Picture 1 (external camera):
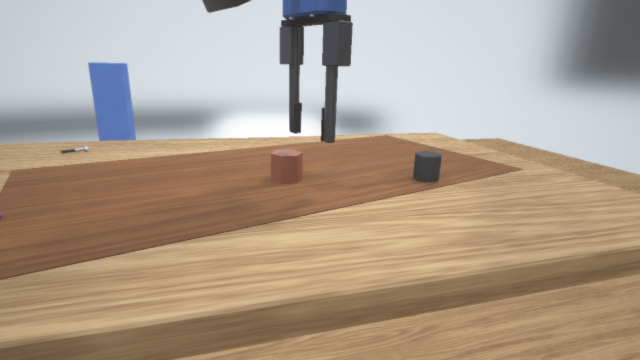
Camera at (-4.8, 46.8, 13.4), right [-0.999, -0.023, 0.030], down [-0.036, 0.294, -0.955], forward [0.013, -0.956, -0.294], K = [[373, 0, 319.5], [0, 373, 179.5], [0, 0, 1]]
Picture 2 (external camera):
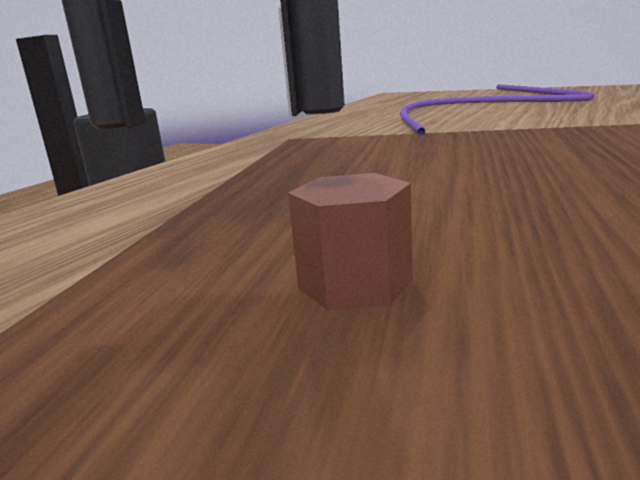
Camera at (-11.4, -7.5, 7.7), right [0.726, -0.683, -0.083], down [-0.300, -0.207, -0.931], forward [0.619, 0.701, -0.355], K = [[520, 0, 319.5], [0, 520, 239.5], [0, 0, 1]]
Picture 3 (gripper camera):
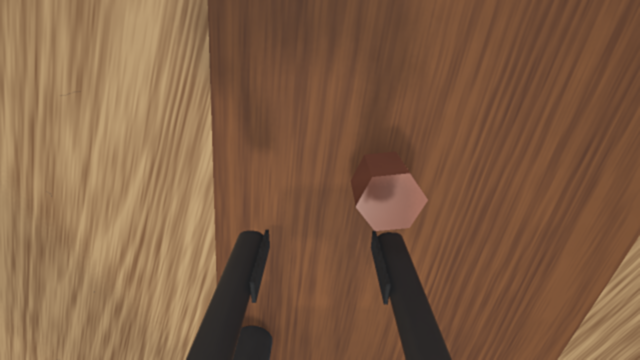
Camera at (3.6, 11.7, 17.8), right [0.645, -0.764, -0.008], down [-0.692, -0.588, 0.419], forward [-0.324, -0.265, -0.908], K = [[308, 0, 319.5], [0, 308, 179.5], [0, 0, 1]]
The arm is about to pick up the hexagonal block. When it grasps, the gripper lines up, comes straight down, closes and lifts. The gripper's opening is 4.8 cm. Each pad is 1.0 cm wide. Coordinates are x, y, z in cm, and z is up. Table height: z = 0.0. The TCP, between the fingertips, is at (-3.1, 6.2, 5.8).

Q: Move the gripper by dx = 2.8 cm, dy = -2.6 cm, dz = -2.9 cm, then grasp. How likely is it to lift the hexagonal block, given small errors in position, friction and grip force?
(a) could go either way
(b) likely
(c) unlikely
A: b

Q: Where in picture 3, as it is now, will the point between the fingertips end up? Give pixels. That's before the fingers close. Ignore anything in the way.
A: (389, 199)

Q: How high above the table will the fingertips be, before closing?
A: 2.9 cm
